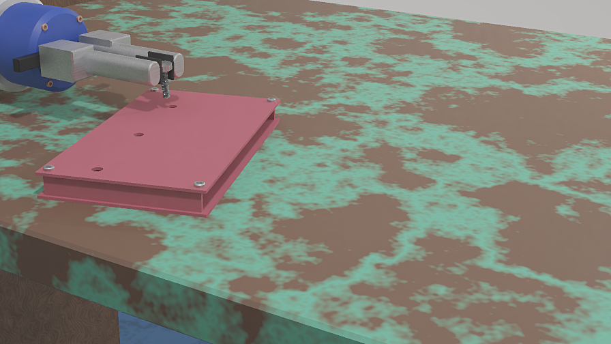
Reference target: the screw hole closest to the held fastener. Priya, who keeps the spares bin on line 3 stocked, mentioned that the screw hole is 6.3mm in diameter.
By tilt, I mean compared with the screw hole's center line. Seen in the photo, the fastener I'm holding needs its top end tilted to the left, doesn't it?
No
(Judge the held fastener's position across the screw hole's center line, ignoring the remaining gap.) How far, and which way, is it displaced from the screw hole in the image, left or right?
3.7 mm left
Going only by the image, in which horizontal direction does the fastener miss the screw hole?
Leftward
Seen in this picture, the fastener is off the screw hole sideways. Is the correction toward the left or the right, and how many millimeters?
Toward the right, 3.7 mm
